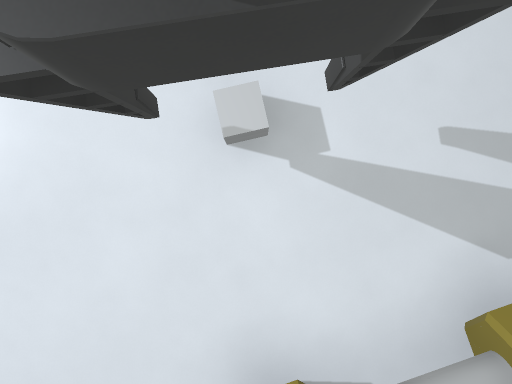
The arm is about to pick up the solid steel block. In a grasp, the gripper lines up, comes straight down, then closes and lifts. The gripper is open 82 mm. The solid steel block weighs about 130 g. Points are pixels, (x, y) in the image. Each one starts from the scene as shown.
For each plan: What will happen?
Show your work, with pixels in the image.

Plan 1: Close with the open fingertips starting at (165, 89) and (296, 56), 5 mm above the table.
Way in: clear.
Between the pads: nothing. They close 9 mm to the side of it.
Answer: The fingers miss it, and close on air.

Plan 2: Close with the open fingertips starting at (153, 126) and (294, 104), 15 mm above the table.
Way in: clear.
The fingers overlap it by 9 mm from their tips.
Width at the pads: 25 mm
Once gripped, the pads press on it head-on.
Weight: about 130 g
Center of mass: (241, 114), 0 mm horizontally from the middle of where it's gripped
The pads can hold that.
Answer: It's held firmly, and lifts cleanly.
